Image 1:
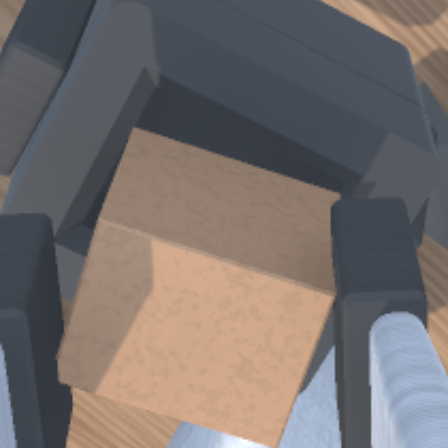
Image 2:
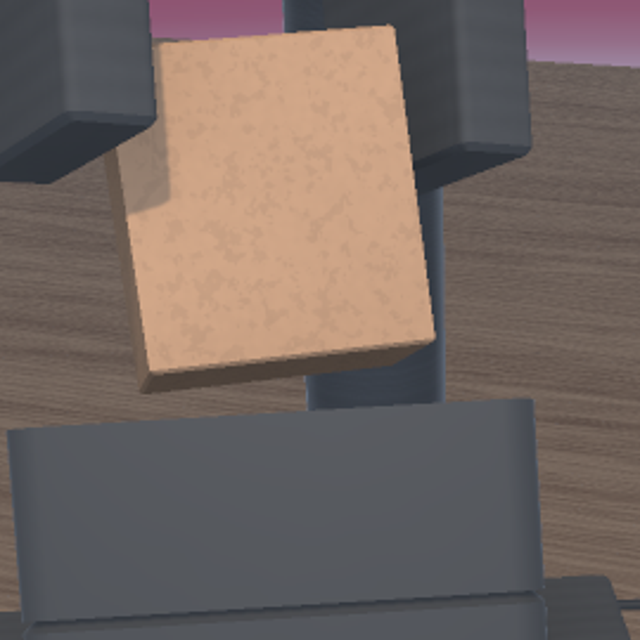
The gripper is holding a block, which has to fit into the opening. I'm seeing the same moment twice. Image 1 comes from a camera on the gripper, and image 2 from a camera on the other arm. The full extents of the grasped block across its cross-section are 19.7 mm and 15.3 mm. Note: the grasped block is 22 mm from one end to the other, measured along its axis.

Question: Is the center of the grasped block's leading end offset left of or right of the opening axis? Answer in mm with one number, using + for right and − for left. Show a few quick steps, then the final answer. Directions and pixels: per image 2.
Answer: Leading end at (281, 369), opening at (282, 426)
Gap along the axis ≈ 4.0 mm
Pushed straight in, it lands at (284, 426)
Its miss has a component of 2.8 px right
Scale that way ≈ 13.87 px/mm
Offset = 2.8 / 13.87 = 0.2 mm
Answer: 0.2

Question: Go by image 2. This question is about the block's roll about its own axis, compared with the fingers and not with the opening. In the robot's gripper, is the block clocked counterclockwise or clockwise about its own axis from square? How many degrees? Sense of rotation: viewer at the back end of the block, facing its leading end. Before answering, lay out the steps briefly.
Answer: Across its leading end, its midline runs from (144, 385) to (413, 354)
Square in the fingers, that would run from (155, 380) to (396, 360)
So it's rolled about 20° clockwise
Answer: 20 degrees clockwise

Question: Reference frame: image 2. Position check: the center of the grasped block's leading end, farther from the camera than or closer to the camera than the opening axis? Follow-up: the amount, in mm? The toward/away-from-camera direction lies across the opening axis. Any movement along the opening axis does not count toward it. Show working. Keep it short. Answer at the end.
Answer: Image 2: leading end at (281, 369), opening at (282, 426)
Image 1: leading end at (213, 232), opening at (213, 212)
Let g be the gap along the axis, d the offset away from image 2's camera, and s the offset to the right in image 2
s ≈ 0.2 mm
In image 2 it looks 4.0 mm out along the axis: 1.0 g - 0.06 d = 4.0
In image 1 it looks 1.9 mm out along the axis: 0.41 g - 0.84 d + 0.34 s = 1.9
Solving: g = 4.0 mm, d = -0.2 mm
Answer: 0.2 mm closer

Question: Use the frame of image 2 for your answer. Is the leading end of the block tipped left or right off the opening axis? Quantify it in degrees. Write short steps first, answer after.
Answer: Leading end at (281, 369)
20 mm back along its center line: (241, 88)
If it were straight, that would be at (261, 86)
The difference has a component of 20.3 px left
At about 14.13 px/mm, that's 20.3 / 14.13 = 1.4 mm
Its back end leans asin(1.4 / 20) = 4° that way, so its leading end points right
Answer: 4 degrees right

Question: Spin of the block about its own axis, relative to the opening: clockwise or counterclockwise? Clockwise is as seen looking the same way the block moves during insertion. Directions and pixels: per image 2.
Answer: Counterclockwise
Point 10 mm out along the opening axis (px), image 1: (211, 258)
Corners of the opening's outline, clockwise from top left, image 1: (154, 94), (347, 190), (267, 321), (79, 233)
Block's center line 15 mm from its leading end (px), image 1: (198, 303)
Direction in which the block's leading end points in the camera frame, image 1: [0.03, -0.44, 0.90]
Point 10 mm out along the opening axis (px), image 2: (272, 286)
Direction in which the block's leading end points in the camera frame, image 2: [0.13, 0.99, 0.10]
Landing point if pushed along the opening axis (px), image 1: (214, 214)

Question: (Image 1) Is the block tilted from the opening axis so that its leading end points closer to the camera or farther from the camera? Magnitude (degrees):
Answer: 1 degree farther

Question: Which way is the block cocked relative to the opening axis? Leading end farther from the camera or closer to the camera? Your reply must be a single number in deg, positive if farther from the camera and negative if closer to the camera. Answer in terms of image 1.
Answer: 1
